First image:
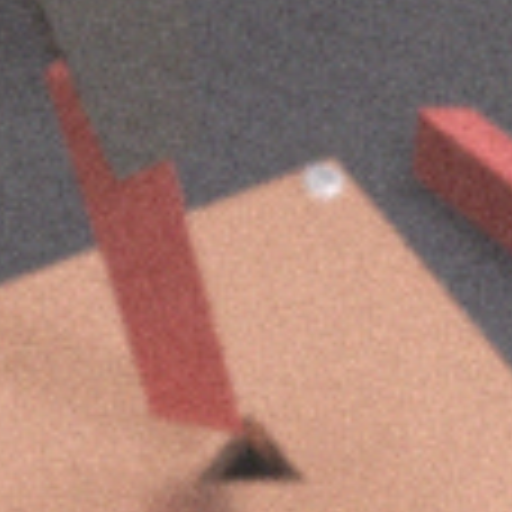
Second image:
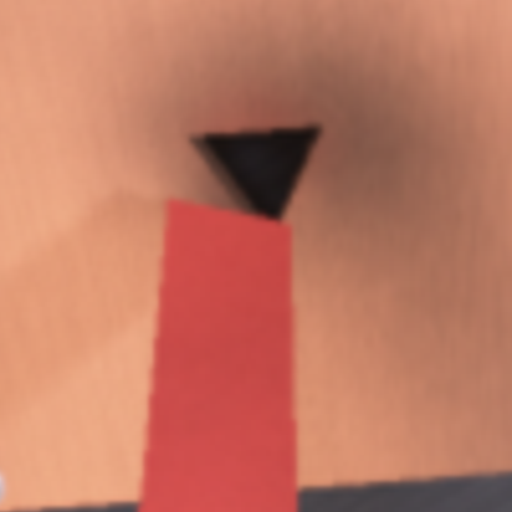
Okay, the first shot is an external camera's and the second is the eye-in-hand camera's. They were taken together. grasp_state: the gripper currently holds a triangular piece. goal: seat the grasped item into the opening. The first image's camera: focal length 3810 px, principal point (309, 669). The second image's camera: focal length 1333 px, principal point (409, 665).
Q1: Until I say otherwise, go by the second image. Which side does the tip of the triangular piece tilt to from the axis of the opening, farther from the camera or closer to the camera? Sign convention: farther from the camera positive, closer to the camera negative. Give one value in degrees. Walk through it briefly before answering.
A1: Tip at (224, 242)
30 mm back along its center line: (218, 385)
If it were straight, that would be at (207, 334)
The difference has a component of 51.0 px farther from the camera
At about 8.21 px/mm, that's 51.0 / 8.21 = 6.2 mm
Its tail end leans asin(6.2 / 30) = 12° that way, so its tip points closer to the camera
Answer: -12
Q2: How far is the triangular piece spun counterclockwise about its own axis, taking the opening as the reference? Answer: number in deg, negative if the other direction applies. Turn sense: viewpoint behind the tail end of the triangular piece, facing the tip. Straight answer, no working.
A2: -19
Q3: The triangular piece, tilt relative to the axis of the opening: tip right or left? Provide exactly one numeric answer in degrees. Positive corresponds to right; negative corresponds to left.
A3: -4
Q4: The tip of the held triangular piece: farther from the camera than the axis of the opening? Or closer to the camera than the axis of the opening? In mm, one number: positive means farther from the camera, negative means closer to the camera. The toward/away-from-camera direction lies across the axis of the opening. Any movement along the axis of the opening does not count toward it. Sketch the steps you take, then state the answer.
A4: The second image: tip at (224, 242), opening at (259, 171)
The first image: tip at (207, 403), opening at (251, 458)
Let g be the gap along the axis, d the offset away from the second image's camera, and s the offset to the right in the second image
s ≈ -3.2 mm
In the second image it looks 9.4 mm out along the axis: 0.28 g + 0.96 d + 0.03 s = 9.4
In the first image it looks 8.4 mm out along the axis: 0.67 g - 0.19 d - 0.71 s = 8.4
Solving: g = 11.0 mm, d = 6.7 mm
Answer: 6.7
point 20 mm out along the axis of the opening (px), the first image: (254, 372)
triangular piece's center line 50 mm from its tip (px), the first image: (150, 204)
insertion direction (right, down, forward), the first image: [-0.04, 0.63, 0.78]
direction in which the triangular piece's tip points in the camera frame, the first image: [0.15, 0.53, 0.84]
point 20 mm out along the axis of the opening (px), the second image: (253, 220)
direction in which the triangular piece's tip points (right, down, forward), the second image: [-0.07, -0.76, 0.65]
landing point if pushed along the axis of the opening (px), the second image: (228, 214)
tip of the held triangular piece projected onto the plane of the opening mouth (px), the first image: (206, 450)
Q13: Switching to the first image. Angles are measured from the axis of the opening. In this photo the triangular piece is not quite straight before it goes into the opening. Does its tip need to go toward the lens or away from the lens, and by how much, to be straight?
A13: Toward the lens, 7°
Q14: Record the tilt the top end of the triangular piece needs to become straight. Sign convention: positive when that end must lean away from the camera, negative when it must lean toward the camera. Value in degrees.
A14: 7°
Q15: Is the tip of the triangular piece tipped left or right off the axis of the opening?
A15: right
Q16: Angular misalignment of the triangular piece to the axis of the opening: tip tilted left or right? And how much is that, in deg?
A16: right, 11 degrees
